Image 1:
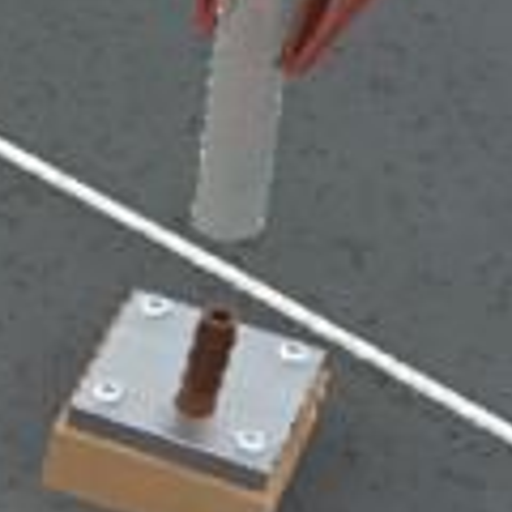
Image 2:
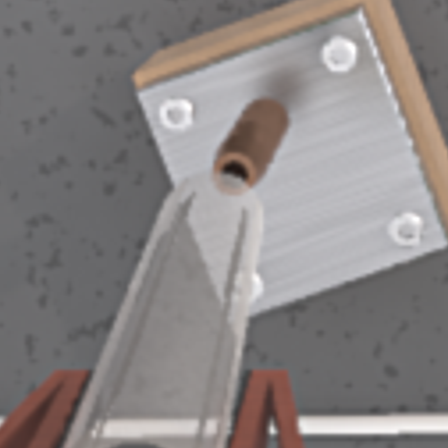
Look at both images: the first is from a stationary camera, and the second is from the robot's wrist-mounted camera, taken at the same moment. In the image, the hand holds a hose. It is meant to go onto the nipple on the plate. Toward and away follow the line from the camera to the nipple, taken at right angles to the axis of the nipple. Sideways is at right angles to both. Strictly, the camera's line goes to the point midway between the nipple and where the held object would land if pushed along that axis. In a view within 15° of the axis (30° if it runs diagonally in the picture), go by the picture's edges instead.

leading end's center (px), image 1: (228, 222)
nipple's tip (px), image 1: (220, 316)
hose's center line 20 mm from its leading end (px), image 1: (240, 125)
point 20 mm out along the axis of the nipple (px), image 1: (246, 229)
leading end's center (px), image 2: (212, 221)
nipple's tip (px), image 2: (234, 174)
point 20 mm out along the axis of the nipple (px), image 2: (196, 238)
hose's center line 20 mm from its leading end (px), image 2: (189, 300)
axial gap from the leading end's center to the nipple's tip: 0.0214 m
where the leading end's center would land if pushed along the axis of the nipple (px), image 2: (250, 154)
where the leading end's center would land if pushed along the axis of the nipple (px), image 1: (201, 316)
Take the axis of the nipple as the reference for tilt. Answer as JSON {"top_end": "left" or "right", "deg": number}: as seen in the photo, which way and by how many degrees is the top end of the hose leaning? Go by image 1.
{"top_end": "left", "deg": 7}
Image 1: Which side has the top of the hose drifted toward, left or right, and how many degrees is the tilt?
Left, 7°
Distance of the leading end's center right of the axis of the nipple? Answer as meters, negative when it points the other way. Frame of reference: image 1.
-0.0034
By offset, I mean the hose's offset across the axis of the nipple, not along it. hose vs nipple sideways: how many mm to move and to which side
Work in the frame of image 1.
3.4 mm, right
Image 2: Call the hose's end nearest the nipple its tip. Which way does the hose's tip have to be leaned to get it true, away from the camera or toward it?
Toward
